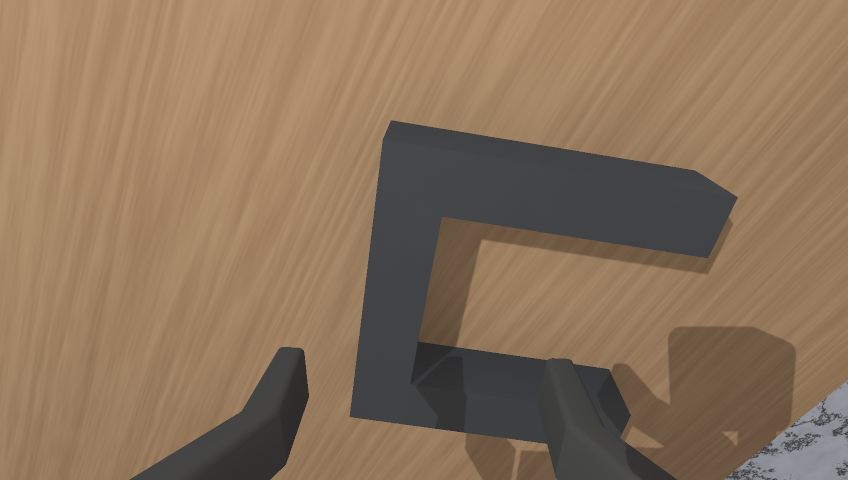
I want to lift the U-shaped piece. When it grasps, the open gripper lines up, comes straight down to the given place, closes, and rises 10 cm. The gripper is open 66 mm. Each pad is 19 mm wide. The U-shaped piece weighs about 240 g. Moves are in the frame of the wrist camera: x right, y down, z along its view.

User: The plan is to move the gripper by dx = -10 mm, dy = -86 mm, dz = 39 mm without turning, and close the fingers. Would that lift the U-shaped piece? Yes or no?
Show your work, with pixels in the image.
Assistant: Open fingertips: [306, 108] and [487, 115]
Their height above the table: 18 mm
Way in: clear.
The fingers overlap it by 13 mm from their tips.
They meet a corner or a slope.
That's too steep for friction to hold.
Answer: No
